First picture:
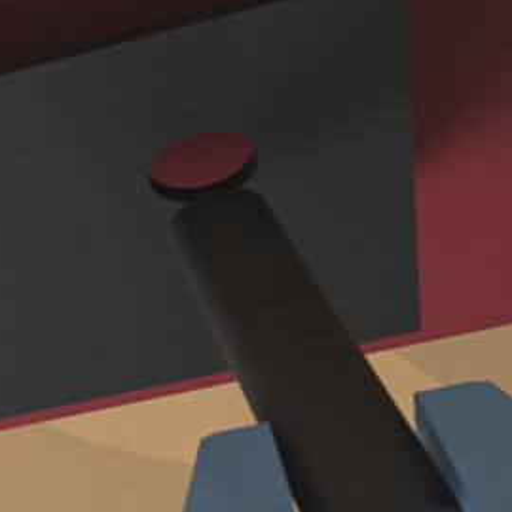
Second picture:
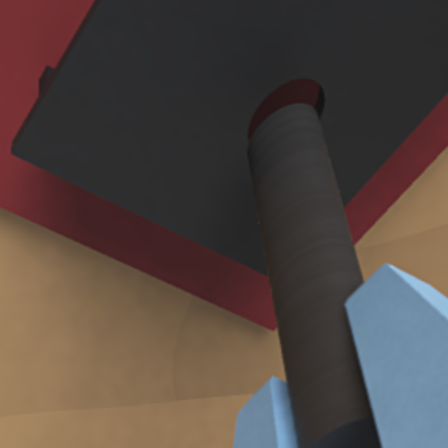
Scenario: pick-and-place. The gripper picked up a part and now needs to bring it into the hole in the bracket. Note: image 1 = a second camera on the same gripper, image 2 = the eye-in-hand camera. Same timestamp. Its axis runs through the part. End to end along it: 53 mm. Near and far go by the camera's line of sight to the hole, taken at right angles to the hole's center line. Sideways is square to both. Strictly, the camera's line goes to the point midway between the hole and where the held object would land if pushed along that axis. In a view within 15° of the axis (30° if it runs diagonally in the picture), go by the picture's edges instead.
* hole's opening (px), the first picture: (203, 167)
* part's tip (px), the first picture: (217, 219)
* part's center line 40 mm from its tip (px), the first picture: (340, 441)
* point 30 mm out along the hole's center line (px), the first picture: (246, 313)
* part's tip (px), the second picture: (282, 137)
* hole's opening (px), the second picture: (285, 118)
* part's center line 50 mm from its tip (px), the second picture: (347, 428)
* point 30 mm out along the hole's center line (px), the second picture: (337, 235)
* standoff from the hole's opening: 8 mm
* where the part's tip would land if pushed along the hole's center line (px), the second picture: (270, 110)
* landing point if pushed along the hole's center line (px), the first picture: (207, 186)

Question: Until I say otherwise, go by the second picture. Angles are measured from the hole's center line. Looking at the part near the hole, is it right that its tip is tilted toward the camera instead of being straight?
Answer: Yes

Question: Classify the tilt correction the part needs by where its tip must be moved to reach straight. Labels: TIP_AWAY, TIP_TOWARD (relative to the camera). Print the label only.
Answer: TIP_AWAY

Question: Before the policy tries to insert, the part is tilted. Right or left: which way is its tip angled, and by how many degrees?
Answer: Right, 6 degrees

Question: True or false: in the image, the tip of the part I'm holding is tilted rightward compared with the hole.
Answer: True

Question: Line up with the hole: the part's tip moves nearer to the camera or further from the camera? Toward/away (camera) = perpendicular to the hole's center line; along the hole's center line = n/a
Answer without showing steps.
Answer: further

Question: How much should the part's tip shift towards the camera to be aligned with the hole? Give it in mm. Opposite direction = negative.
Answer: -2

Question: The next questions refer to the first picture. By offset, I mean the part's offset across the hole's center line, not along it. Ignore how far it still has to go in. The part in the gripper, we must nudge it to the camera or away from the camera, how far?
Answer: To the camera, 3 mm.
